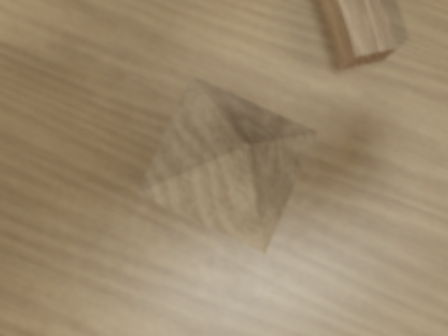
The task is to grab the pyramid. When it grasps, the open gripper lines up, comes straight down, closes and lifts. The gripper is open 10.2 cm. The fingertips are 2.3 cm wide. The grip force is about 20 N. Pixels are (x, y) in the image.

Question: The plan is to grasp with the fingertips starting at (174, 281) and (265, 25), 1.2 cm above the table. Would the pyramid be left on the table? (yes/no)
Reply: yes
